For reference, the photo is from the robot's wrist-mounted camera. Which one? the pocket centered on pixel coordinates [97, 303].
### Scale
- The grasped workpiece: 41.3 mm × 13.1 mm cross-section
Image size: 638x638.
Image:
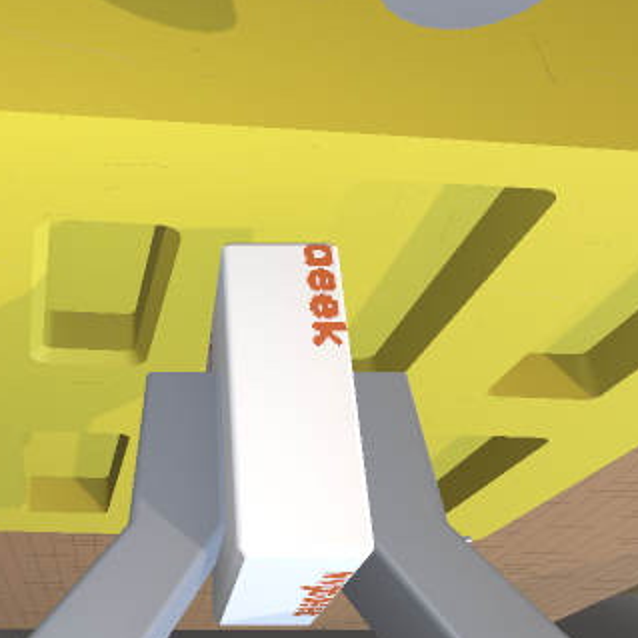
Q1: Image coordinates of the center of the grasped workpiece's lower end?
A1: (262, 315)
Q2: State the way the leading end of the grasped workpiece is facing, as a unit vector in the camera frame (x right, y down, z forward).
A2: [0.00, -0.83, 0.56]
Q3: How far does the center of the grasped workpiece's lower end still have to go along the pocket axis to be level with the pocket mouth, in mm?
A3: 6.4 mm
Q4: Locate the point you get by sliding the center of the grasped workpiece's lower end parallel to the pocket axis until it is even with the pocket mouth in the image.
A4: (258, 271)
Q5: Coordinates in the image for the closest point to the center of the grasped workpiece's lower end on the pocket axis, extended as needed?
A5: (95, 345)
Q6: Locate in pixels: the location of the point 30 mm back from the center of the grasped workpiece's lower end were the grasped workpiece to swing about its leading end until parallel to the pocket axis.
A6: (279, 560)
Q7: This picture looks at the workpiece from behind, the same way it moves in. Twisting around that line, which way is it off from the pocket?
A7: Counterclockwise.
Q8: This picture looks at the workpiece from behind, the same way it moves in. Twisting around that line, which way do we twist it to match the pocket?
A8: Clockwise.
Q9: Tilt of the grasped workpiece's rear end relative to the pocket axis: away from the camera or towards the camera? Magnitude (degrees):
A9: 0°
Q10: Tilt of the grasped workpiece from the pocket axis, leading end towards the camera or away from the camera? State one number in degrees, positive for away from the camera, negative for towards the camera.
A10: 0
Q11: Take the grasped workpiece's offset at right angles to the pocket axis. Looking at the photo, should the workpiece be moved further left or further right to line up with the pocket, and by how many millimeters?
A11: Further left, 22.4 mm
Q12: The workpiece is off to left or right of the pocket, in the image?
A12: Right
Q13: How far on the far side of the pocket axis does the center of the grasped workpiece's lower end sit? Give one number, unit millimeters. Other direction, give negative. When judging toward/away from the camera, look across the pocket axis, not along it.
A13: -9.3
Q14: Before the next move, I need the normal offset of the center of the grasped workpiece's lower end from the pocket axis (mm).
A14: 24.2 mm
